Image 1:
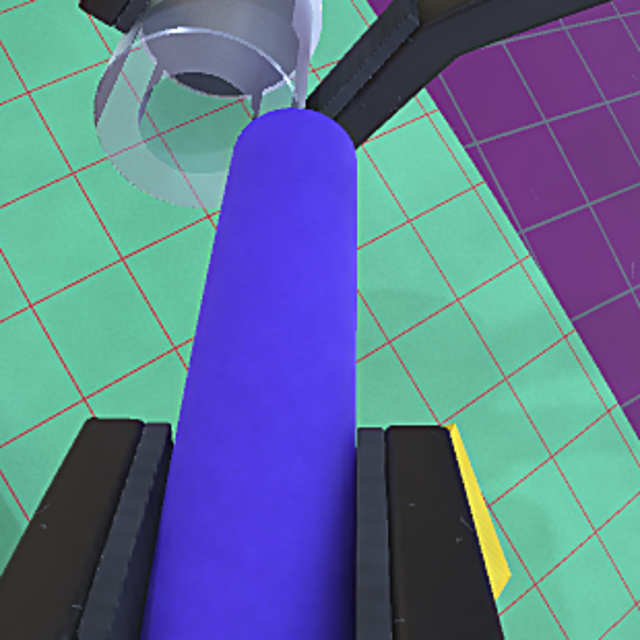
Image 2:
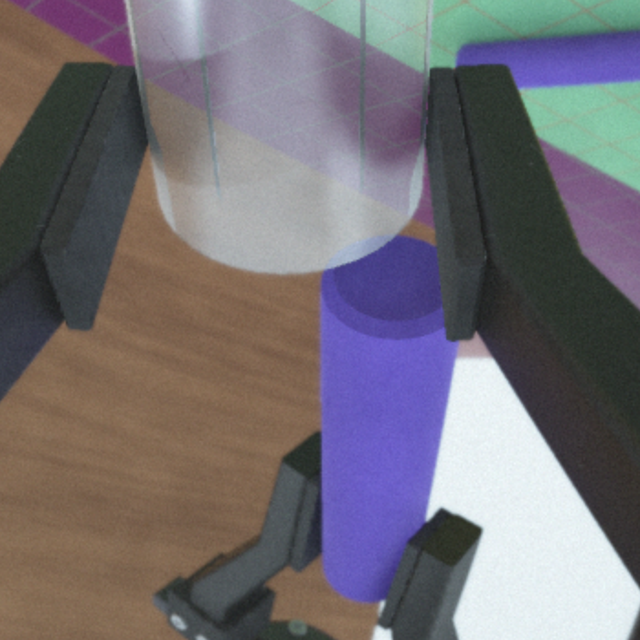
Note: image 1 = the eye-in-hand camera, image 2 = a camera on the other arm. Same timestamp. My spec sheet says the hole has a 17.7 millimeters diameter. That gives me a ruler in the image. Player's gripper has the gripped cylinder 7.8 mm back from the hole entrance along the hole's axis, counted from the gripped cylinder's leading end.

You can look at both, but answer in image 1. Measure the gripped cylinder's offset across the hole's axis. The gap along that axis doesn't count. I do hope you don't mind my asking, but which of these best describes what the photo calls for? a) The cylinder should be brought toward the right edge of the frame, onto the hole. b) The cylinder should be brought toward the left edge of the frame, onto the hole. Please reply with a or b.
b
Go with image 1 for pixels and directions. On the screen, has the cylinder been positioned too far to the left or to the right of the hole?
It has been positioned too far to the right.
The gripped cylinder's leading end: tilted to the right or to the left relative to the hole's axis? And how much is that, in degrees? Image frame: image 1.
0°
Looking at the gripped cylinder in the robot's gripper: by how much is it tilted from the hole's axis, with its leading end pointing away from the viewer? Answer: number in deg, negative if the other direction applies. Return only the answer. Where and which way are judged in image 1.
2
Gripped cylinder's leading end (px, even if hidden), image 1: (294, 157)
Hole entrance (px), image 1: (196, 124)
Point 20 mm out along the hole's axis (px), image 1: (174, 203)
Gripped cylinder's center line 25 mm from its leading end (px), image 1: (283, 264)
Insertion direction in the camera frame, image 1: [0.02, -0.70, 0.71]
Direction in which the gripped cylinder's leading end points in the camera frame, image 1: [0.02, -0.67, 0.74]
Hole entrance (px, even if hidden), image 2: (289, 179)
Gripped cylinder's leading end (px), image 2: (394, 275)
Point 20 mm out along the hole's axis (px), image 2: (297, 289)
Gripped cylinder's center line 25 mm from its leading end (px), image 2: (384, 398)
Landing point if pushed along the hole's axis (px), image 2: (397, 229)
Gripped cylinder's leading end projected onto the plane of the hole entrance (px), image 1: (298, 128)
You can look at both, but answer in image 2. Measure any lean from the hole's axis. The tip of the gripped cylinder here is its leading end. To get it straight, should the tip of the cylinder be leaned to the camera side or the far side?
Lean it 2° to the camera side.
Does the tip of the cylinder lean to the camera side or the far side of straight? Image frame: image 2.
It leans to the far side, by 2°.
